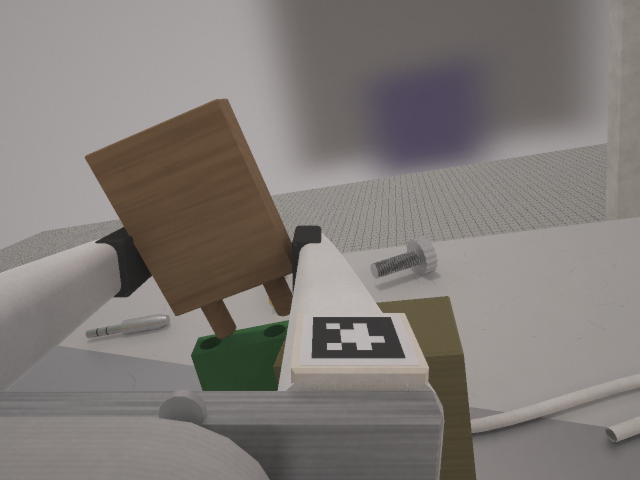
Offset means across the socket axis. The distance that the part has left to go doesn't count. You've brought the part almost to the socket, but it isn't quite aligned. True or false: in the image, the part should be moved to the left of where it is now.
True
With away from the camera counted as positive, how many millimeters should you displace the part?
4 mm
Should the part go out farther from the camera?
Yes
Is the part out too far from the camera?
No
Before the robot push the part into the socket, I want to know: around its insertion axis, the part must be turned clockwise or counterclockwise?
Counterclockwise
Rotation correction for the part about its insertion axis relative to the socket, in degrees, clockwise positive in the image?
-2
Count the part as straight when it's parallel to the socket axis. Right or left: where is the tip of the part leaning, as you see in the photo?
right
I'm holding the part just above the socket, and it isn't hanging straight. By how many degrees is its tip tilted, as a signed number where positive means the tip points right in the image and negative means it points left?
11°
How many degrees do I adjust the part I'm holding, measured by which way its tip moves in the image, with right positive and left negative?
-11°
